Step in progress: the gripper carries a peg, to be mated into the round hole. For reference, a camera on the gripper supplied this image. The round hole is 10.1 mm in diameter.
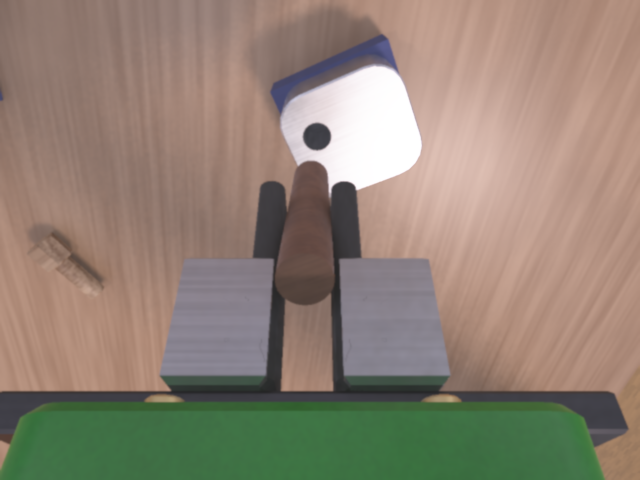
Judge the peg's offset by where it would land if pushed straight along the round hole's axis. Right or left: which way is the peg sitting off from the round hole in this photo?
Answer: left

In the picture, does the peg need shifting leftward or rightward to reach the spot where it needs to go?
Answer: It needs shifting rightward.

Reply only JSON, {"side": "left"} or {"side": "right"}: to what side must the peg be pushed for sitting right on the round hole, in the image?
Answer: {"side": "right"}

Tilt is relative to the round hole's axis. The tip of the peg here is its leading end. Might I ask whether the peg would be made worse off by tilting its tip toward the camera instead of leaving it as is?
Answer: No

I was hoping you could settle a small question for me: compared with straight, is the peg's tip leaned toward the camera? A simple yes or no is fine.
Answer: No

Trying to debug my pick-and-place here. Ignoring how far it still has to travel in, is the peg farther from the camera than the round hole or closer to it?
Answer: Closer

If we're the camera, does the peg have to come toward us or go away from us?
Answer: away from us
